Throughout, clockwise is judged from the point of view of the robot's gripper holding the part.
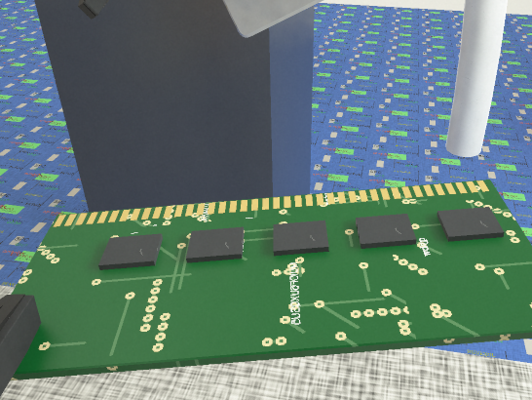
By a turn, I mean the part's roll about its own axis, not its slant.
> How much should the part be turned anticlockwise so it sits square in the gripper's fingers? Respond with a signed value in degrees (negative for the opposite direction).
-5
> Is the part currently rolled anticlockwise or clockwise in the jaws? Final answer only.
anticlockwise
